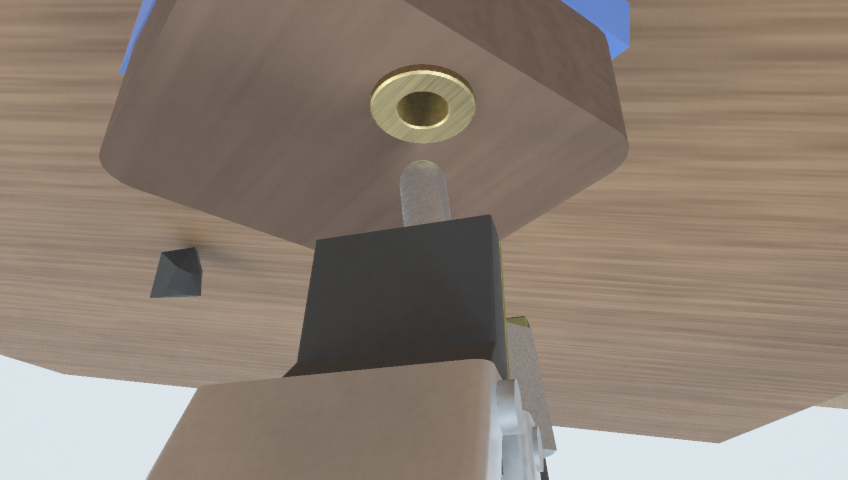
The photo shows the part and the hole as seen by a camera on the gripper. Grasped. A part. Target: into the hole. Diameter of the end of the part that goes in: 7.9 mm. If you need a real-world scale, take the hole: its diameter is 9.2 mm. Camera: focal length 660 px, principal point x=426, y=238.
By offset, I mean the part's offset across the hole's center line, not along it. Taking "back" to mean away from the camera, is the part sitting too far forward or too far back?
too far back
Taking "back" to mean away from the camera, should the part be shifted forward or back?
forward
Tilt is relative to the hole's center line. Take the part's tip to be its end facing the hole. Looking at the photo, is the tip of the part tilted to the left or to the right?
To the left.
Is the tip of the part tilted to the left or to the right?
The tip is tilted to the left.
